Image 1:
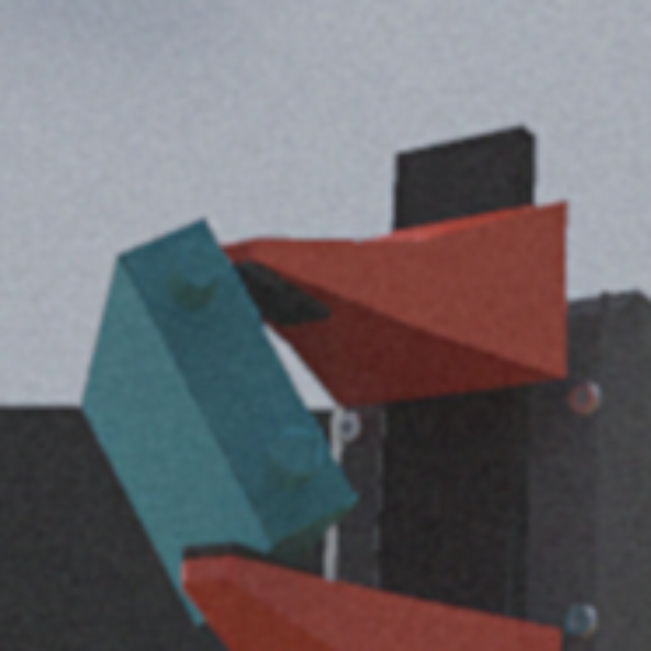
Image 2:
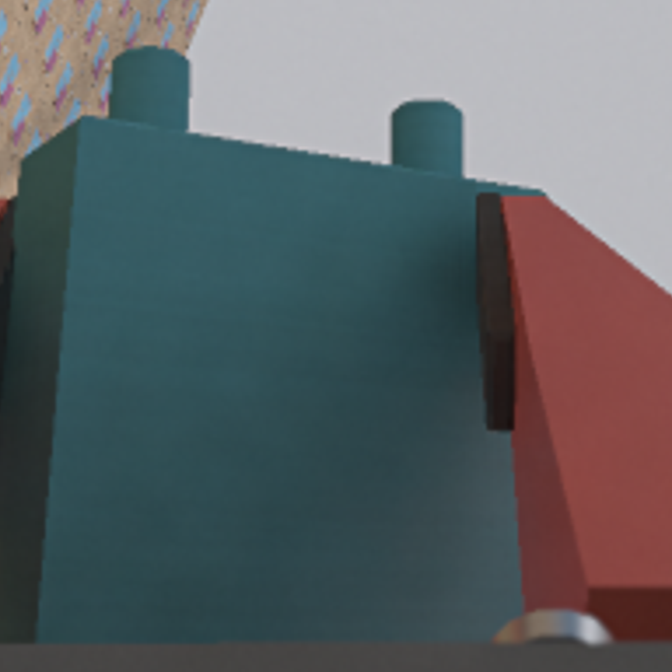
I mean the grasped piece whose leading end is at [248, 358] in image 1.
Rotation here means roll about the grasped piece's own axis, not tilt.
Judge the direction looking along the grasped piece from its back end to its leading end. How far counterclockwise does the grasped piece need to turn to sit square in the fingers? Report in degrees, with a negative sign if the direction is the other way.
+31.7

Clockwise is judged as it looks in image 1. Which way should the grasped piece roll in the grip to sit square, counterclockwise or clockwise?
Clockwise
